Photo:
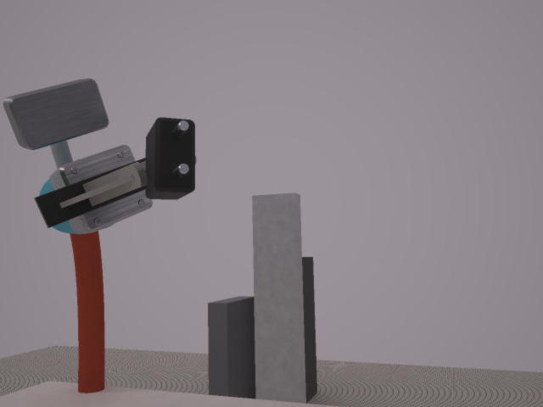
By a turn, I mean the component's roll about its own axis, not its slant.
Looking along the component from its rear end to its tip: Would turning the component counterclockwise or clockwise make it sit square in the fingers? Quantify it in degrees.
25° clockwise
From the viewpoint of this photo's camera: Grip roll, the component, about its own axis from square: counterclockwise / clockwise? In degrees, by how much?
25° clockwise
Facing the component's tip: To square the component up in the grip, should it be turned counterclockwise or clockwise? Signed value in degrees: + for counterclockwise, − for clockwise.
25
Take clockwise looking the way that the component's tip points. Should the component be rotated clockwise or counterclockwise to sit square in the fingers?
clockwise
